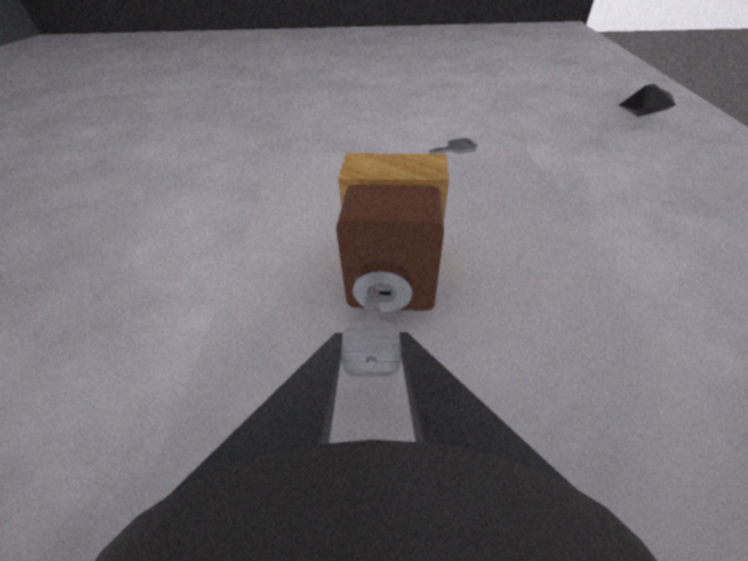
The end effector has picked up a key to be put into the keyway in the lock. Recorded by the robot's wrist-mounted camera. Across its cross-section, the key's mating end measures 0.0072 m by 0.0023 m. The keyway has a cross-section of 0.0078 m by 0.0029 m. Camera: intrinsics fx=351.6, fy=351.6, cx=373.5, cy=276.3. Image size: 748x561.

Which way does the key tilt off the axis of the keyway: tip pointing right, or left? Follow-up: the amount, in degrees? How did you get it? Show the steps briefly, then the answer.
Tip at (370, 288)
30 mm back along its center line: (371, 347)
If it were straight, that would be at (362, 347)
The difference has a component of 8.5 px right
At about 2.7 px/mm, that's 8.5 / 2.7 = 3.1 mm
Its back end leans asin(3.1 / 30) = 6° that way, so its tip points left
Answer: Left, 6°
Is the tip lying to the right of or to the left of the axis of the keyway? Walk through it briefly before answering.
Tip at (370, 288), keyway at (382, 293)
Gap along the axis ≈ 2.9 mm
Pushed straight in, it lands at (371, 283)
Its miss has a component of 12.3 px left
Scale that way ≈ 2.27 px/mm
Offset = 12.3 / 2.27 = 5.4 mm
Answer: Left
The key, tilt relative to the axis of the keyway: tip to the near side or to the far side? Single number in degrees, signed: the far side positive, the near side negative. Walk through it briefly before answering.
If it were straight, the key would be seen about 47° from end-on
It's seen about 47° from end-on
Its back end leans 47 - 47 = 0°
Answer: 0
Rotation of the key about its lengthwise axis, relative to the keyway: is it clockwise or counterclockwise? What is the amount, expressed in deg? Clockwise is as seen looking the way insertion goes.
Clockwise, 2°
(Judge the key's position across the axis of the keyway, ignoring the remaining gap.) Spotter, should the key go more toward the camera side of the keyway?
No
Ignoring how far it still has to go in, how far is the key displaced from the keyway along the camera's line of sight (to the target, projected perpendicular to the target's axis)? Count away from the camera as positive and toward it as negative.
-5.4 mm
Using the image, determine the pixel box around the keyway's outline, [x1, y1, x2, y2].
[373, 290, 391, 295]
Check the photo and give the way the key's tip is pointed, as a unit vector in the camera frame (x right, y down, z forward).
[-0.02, -0.70, 0.71]
